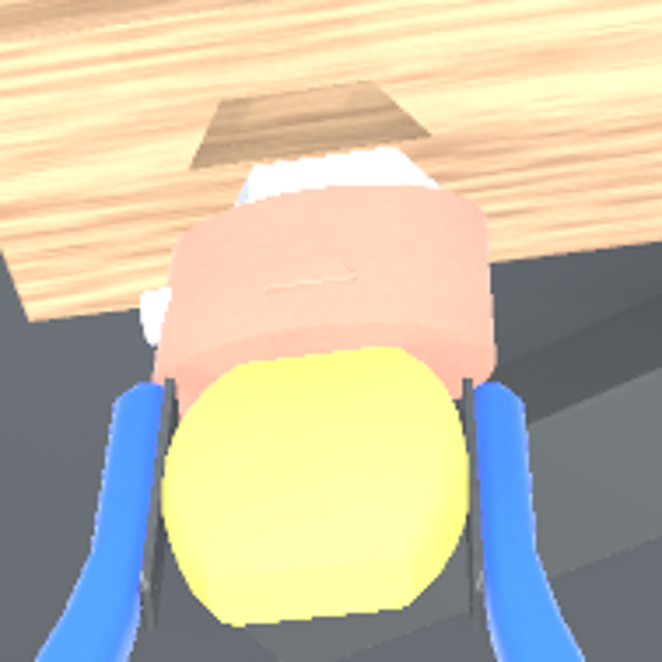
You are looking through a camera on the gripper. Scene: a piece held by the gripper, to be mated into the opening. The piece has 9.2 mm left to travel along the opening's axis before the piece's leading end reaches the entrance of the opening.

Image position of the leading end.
[330, 181]

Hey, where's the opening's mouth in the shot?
[302, 122]

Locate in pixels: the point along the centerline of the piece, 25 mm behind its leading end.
[322, 350]

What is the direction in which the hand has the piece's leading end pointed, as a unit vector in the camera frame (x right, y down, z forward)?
[0.01, -0.67, 0.74]

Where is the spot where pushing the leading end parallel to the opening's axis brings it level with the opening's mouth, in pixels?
[333, 128]

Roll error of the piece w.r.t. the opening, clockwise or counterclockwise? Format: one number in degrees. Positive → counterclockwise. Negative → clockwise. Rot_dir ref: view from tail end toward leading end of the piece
0

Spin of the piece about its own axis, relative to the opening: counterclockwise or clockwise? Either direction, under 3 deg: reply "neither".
neither

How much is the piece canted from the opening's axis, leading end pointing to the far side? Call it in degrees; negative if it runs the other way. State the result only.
0

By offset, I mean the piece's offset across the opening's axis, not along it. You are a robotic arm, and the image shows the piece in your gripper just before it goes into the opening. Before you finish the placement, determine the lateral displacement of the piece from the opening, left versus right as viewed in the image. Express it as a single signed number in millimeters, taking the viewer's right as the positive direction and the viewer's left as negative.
+3.1 mm

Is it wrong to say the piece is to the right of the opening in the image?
No
